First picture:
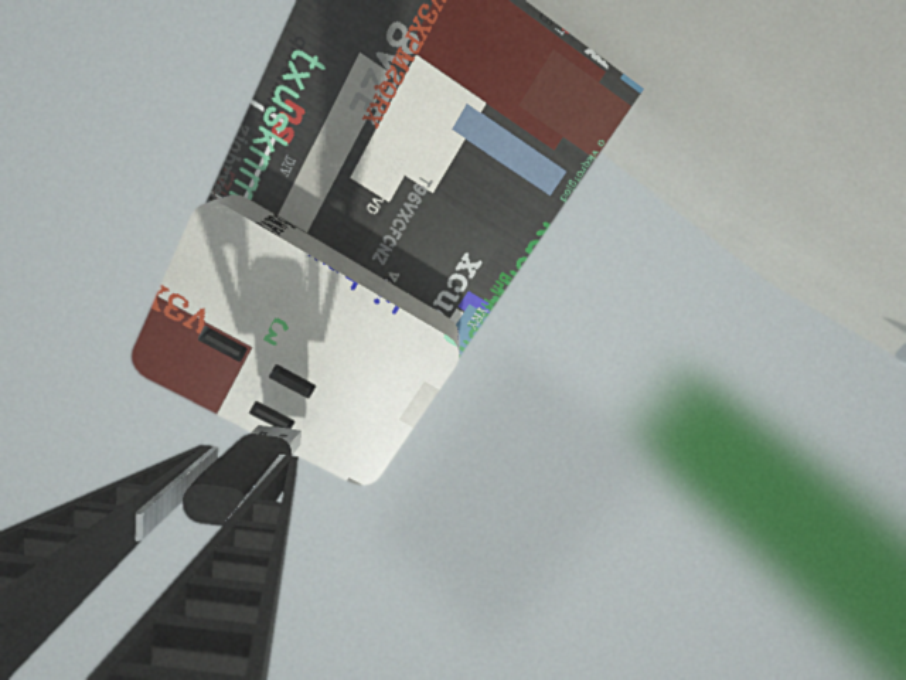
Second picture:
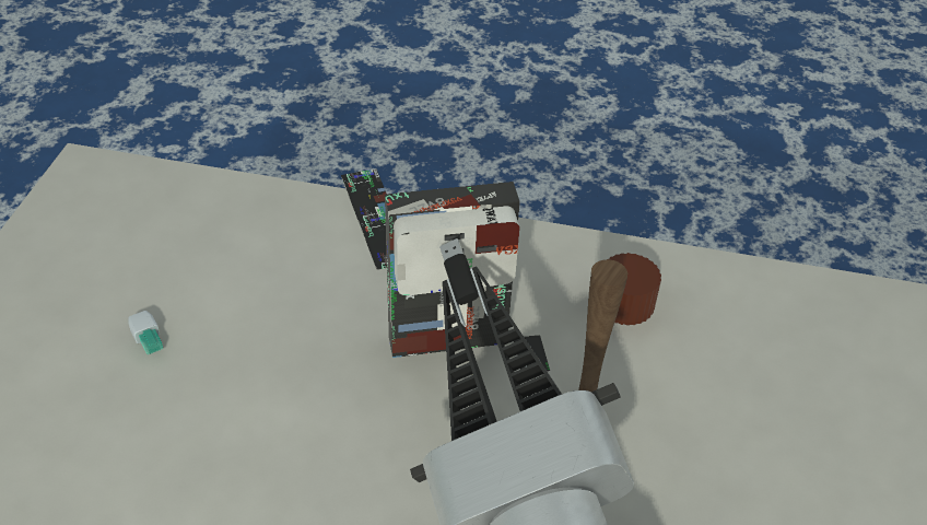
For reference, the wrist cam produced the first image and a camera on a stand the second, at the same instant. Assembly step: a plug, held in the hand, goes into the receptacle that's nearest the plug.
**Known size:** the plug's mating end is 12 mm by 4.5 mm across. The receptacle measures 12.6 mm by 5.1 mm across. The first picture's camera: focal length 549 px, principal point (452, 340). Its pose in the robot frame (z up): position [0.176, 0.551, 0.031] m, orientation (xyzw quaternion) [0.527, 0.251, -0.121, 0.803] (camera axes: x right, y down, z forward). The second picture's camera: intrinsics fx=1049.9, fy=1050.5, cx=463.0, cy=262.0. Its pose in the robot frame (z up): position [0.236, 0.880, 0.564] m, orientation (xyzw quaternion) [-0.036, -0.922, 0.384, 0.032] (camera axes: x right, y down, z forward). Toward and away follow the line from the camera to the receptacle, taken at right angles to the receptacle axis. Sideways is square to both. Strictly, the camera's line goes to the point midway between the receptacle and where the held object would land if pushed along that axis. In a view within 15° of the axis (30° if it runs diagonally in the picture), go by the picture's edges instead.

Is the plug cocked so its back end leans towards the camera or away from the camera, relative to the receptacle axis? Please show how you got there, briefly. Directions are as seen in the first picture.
If it were straight, the plug would be seen about 36° from end-on
It's seen about 26° from end-on
Its back end leans 36 - 26 = 10° towards the camera, so its leading end points away from the camera
Final answer: towards
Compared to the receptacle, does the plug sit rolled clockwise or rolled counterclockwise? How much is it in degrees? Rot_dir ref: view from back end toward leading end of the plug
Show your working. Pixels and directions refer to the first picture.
Across its leading end, its midline runs from (257, 432) to (301, 437)
Matched to the receptacle, that would run from (260, 423) to (298, 446)
So it's rolled about 25° counterclockwise
Final answer: counterclockwise, 25°
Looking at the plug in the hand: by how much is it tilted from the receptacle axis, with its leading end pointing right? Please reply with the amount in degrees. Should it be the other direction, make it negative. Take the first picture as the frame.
6
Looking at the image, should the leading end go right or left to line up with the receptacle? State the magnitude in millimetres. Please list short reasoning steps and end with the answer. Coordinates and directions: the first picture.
Leading end at (279, 435), receptacle at (272, 417)
Gap along the axis ≈ 5.7 mm
Pushed straight in, it lands at (285, 424)
Its miss has a component of 15.2 px right
Scale that way ≈ 3.61 px/mm
Offset = 15.2 / 3.61 = 4.2 mm
Final answer: left, 4.2 mm
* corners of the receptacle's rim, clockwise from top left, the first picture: (255, 399), (296, 421), (288, 434), (247, 413)
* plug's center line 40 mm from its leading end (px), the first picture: (217, 503)
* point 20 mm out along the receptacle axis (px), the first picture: (246, 457)
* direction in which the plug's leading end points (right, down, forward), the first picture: [0.00, -0.18, 0.98]
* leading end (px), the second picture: (449, 243)
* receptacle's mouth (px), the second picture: (454, 236)
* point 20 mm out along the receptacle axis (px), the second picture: (460, 259)
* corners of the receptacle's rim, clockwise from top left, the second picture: (444, 234), (464, 232), (464, 238), (444, 241)
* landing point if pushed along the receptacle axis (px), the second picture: (447, 237)
